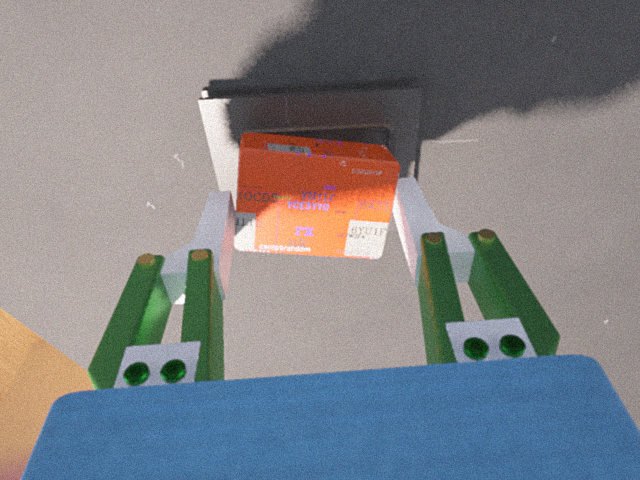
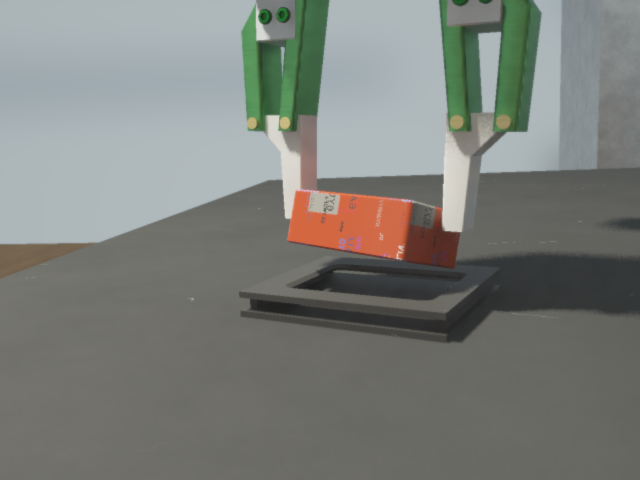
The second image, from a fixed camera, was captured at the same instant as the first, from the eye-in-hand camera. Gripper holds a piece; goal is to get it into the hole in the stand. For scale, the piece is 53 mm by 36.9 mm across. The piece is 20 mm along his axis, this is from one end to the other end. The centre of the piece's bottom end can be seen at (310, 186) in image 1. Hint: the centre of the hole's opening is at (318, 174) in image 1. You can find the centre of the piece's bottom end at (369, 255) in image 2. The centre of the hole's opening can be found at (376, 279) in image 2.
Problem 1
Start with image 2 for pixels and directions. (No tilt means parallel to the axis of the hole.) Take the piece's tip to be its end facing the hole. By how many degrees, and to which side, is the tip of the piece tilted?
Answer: 11° to the left
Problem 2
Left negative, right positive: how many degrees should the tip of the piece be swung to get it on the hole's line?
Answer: 11°
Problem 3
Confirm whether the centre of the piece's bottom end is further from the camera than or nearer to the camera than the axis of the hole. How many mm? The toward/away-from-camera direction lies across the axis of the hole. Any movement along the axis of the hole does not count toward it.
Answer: Further, 2.2 mm
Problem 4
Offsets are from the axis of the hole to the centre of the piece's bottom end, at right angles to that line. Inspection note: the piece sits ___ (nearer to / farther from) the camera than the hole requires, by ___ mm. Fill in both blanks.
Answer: Farther from, 2.2 mm
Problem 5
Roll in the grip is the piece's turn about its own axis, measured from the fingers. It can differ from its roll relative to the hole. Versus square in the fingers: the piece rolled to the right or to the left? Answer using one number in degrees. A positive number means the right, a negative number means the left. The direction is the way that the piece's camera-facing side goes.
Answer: -11
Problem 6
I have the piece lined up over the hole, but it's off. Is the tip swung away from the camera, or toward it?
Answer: Toward the camera.
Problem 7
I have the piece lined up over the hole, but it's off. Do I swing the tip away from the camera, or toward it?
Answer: Away from the camera.
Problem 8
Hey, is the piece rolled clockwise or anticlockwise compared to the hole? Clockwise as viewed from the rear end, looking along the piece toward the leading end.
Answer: Clockwise
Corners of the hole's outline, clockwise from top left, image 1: (242, 135), (390, 127), (386, 209), (256, 215)
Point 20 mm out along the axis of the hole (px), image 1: (319, 206)
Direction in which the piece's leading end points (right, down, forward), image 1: [-0.10, -0.46, 0.88]
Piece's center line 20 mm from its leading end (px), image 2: (378, 202)
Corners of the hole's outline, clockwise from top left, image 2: (287, 286), (336, 264), (464, 273), (428, 299)
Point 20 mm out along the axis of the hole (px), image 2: (375, 226)
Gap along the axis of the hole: 8.9 mm
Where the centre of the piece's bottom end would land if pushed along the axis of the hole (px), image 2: (370, 278)
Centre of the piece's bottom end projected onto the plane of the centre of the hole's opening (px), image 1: (310, 172)
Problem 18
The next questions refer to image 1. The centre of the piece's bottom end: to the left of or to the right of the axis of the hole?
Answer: Left
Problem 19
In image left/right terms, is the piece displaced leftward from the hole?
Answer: Yes
